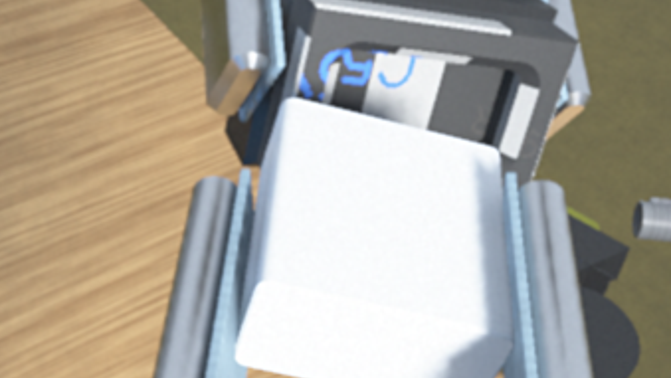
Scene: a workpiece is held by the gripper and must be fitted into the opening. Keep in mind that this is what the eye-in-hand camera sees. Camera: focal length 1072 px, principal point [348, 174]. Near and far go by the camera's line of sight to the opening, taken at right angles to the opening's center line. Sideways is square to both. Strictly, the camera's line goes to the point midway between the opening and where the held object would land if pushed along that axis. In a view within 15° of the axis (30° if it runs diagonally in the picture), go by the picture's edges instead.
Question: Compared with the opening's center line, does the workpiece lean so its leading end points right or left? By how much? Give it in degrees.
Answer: 25 deg right
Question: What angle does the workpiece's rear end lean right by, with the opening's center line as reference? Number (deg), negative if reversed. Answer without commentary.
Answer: -25
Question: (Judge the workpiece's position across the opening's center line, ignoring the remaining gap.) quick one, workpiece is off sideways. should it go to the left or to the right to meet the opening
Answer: to the right
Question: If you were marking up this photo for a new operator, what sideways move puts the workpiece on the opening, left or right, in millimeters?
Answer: Right, 9.1 mm
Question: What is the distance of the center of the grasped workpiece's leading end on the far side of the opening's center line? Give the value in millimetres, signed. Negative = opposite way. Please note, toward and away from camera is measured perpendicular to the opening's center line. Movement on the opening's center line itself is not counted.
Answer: -9.9
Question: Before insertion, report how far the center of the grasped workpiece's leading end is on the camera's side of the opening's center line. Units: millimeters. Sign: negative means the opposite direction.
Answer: 9.9
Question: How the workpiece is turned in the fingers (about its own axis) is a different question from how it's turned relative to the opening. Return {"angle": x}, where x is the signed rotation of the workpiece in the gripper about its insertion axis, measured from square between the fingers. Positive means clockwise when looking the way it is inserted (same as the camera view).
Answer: {"angle": 17}
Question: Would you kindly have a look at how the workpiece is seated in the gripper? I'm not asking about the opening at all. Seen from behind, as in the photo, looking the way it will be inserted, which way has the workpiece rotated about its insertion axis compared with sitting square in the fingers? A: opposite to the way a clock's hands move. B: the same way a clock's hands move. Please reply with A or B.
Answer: B
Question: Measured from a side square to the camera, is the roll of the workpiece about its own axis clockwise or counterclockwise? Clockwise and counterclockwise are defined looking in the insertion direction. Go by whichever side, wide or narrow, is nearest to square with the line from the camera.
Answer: Clockwise
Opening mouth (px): [428, 114]
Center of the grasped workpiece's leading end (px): [378, 162]
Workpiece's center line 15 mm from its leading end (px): [375, 249]
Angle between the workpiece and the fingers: 0 deg
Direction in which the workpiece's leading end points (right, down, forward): [0.04, -0.68, 0.74]
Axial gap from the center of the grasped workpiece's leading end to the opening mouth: 15.6 mm
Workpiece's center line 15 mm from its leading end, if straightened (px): [423, 220]
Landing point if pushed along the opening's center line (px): [339, 111]
